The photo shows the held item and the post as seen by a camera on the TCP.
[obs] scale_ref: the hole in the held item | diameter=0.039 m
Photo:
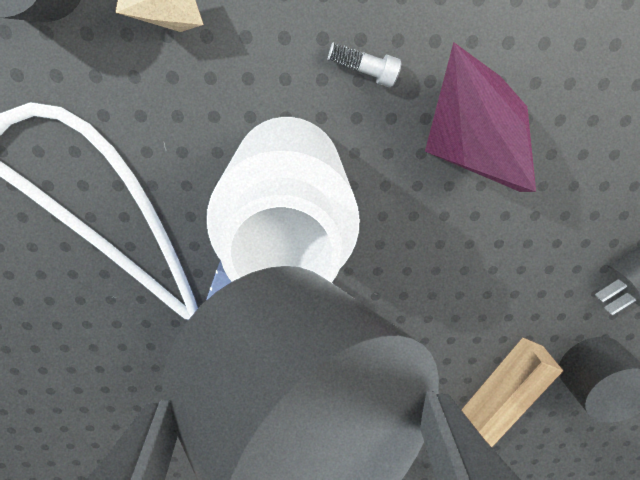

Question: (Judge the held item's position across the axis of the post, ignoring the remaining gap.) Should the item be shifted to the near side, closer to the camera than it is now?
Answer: Yes

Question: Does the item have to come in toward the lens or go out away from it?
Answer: in

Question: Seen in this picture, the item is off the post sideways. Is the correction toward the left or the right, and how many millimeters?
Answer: Toward the right, 1.9 mm

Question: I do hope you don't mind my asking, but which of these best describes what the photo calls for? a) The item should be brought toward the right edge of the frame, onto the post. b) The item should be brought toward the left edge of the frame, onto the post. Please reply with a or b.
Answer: a

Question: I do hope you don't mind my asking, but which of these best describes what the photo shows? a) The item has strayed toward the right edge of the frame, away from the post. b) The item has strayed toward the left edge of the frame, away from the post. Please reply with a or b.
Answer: b

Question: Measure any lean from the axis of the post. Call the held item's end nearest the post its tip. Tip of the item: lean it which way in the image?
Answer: Right

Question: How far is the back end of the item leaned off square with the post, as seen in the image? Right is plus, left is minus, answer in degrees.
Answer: 31°

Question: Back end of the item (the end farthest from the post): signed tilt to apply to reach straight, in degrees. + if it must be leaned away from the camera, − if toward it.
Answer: 6°

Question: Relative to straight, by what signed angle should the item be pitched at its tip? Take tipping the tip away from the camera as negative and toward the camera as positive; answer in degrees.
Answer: +6°

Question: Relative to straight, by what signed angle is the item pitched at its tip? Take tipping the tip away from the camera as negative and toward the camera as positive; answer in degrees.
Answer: -6°
